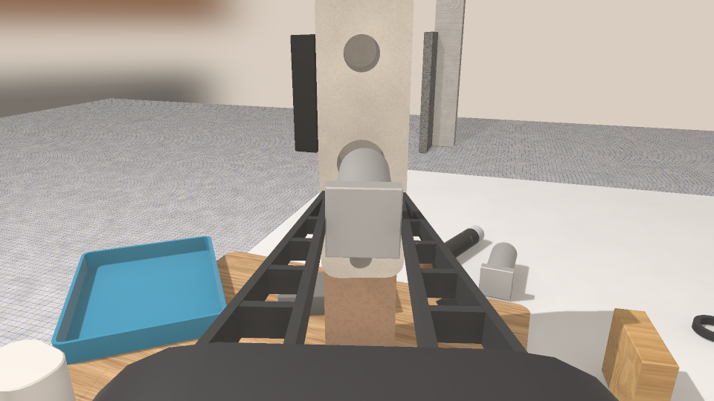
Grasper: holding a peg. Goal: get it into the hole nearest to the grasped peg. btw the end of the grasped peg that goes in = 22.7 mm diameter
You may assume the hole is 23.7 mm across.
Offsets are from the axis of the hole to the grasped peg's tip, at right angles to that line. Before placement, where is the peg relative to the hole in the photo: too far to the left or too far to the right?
It's too far to the right.

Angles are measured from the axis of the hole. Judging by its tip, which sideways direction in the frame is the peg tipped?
Right
